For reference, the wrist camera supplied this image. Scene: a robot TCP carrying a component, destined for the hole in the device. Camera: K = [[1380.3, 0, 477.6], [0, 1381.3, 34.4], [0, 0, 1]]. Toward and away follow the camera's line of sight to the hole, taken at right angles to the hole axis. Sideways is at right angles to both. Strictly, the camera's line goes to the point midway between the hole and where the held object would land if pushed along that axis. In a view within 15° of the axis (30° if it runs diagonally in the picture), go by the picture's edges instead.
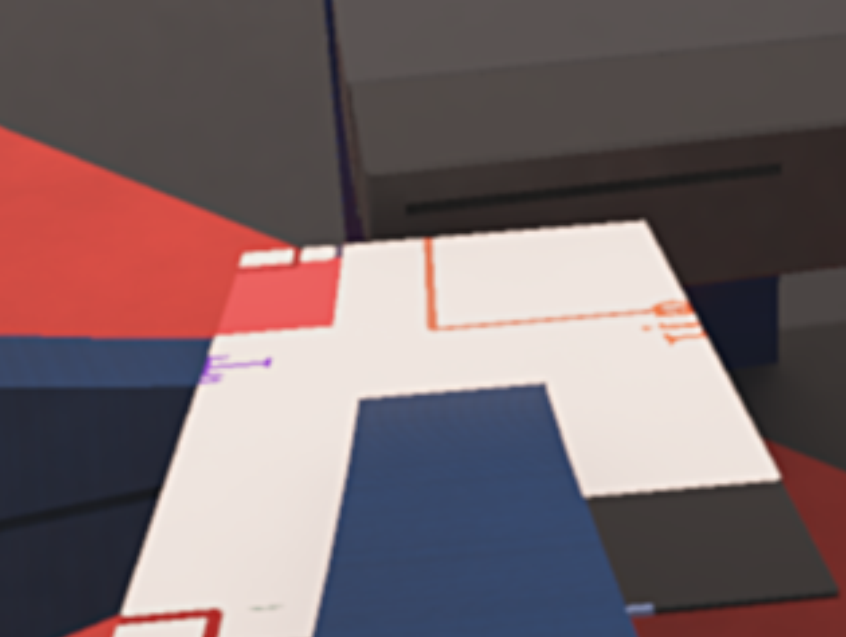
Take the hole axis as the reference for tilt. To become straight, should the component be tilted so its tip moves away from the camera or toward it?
It should be tilted so its tip moves toward the camera.
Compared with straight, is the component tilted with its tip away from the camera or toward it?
It's tilted with its tip away from the camera.
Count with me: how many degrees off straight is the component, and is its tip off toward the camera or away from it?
7 degrees, away from the camera.
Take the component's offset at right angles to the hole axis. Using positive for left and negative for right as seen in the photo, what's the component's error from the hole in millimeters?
+22.1 mm
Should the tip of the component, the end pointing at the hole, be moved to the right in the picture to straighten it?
No
